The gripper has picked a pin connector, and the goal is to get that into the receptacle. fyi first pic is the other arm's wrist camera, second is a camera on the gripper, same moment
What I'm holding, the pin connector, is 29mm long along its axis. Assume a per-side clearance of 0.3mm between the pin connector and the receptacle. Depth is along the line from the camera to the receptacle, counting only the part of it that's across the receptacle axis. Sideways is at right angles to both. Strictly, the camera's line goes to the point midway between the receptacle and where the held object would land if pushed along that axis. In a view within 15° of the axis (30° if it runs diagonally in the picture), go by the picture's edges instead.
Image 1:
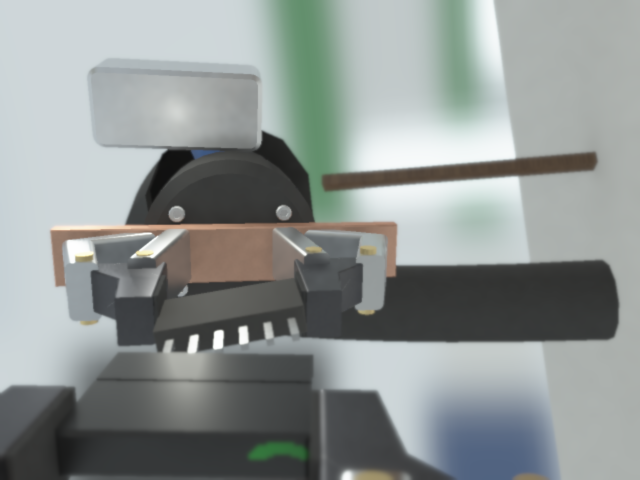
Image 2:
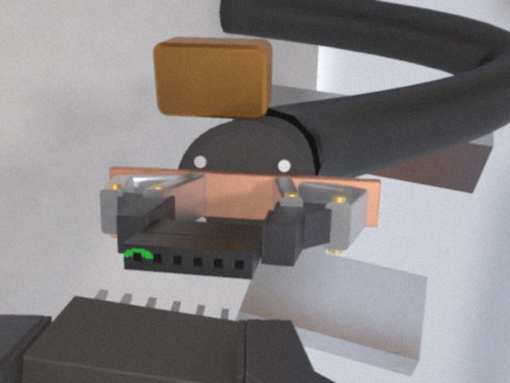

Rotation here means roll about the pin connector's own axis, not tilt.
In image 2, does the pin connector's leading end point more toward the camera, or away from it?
away
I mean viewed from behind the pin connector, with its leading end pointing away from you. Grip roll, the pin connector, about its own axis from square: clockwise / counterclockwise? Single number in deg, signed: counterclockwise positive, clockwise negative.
-8
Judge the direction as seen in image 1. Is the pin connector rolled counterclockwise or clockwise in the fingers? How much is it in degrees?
counterclockwise, 8°
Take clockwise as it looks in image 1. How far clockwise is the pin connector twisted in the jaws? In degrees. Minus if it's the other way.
-8
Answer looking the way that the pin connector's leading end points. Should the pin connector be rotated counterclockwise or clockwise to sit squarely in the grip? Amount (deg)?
counterclockwise, 8°
